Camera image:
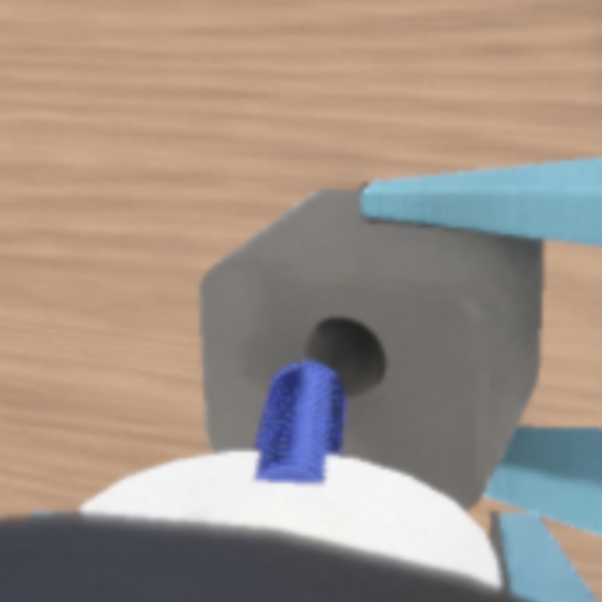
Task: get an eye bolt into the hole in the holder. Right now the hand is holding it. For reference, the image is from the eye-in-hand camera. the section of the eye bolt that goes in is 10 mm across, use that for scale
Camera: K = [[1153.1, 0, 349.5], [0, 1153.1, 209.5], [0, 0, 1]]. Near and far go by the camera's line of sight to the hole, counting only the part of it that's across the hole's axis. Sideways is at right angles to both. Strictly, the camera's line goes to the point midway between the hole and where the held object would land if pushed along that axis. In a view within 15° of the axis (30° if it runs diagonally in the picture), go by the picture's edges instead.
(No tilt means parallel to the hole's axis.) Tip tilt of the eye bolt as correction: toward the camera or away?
As correction, the tip should be tilted 13° toward the camera.

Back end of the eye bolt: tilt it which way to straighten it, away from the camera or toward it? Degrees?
Away from the camera, 13°

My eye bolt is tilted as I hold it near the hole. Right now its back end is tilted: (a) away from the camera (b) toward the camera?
b

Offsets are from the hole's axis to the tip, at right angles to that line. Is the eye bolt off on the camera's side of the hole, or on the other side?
the other side

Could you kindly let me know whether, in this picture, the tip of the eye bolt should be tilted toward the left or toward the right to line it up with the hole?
The tip should be tilted toward the right.

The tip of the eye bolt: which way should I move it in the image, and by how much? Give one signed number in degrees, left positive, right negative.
-13°
